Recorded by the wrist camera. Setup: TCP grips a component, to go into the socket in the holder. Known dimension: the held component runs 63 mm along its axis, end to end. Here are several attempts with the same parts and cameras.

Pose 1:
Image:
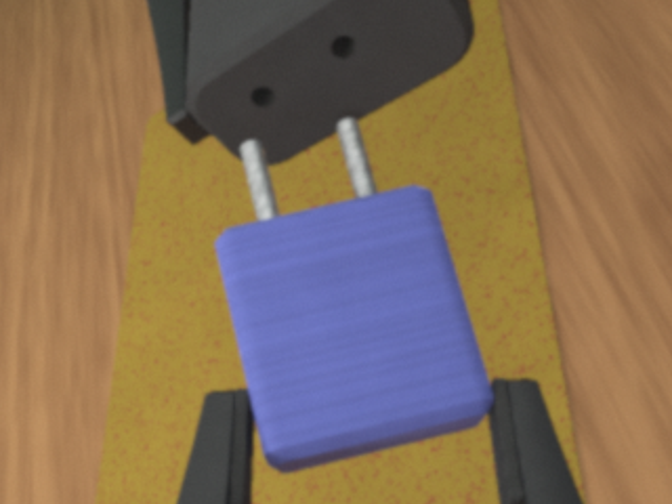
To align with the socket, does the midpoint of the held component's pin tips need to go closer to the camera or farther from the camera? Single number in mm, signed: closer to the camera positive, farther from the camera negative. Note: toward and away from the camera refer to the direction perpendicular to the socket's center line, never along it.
5.3
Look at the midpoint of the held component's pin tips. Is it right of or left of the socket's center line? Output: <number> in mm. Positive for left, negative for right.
1.2
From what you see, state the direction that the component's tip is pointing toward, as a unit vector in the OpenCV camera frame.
[-0.24, -0.95, 0.22]
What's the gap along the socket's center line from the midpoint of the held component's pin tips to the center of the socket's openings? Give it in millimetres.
10.6 mm

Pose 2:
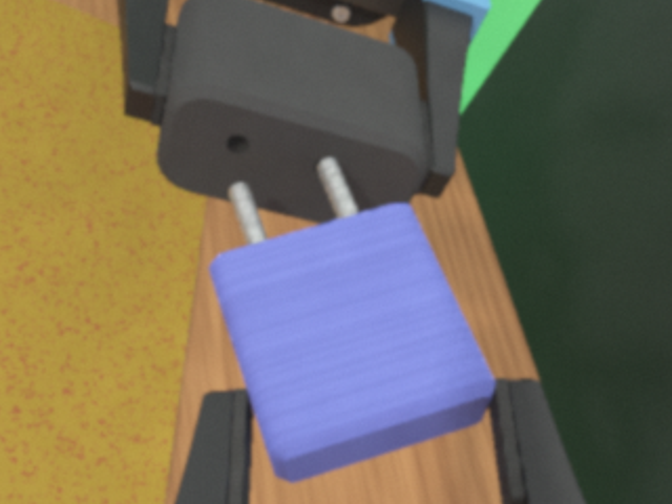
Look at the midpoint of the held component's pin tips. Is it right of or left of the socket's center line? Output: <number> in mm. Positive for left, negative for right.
-0.2
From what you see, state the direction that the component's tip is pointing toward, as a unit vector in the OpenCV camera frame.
[-0.31, -0.86, 0.41]
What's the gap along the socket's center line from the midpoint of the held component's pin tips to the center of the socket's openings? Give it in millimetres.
6.1 mm

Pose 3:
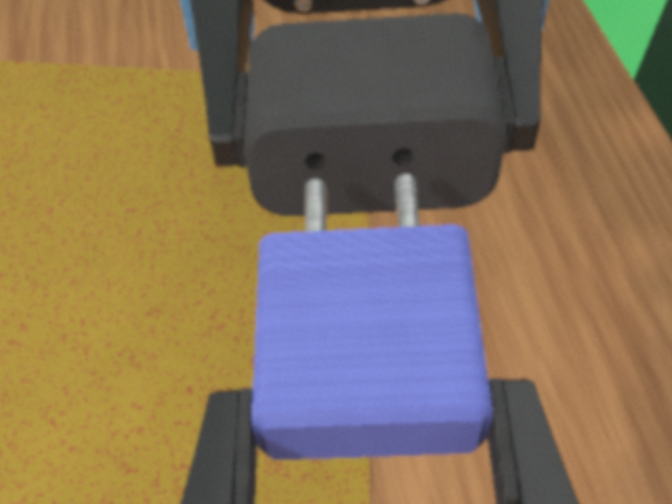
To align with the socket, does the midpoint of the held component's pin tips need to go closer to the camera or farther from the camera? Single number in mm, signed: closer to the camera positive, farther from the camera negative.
0.0
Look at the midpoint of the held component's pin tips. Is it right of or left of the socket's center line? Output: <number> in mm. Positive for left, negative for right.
0.0
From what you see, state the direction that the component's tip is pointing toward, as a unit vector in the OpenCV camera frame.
[-0.01, -0.86, 0.50]
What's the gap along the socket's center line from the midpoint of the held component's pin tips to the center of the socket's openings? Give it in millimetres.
7.4 mm

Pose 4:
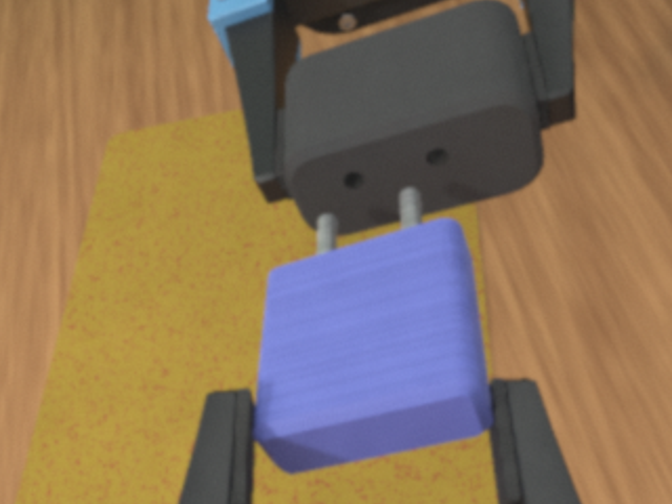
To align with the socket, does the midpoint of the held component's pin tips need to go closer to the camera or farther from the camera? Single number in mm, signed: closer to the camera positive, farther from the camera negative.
3.0
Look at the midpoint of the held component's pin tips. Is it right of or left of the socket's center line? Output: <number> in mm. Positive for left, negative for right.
6.4
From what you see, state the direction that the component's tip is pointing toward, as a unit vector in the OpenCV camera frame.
[0.03, -0.80, 0.60]
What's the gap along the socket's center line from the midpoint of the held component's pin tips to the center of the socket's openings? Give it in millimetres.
7.9 mm
